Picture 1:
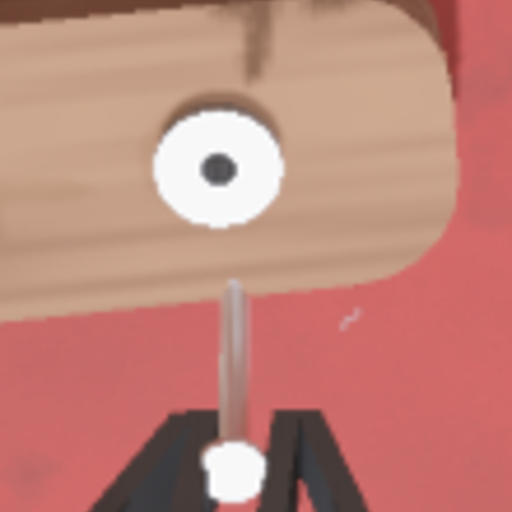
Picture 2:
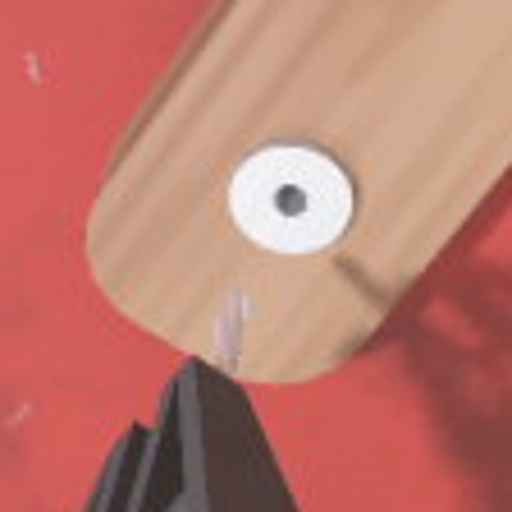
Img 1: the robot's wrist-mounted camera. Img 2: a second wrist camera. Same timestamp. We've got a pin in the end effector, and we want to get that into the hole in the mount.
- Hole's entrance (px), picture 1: (218,169)
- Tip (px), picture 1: (234,279)
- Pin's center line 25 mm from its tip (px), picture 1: (232,458)
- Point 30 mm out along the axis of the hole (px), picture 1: (213,353)
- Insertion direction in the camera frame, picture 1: [-0.08, -0.42, 0.90]
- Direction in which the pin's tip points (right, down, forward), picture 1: [-0.08, -0.42, 0.90]
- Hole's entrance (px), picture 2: (290,200)
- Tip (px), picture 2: (238,285)
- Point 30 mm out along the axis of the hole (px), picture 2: (255,412)
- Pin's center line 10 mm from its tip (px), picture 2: (224,358)
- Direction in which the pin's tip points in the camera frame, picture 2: [0.05, -0.48, 0.87]
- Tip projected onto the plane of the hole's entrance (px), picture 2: (256,193)
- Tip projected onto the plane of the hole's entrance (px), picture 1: (235,197)
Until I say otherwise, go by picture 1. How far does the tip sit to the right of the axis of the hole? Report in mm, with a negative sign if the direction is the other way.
1.5
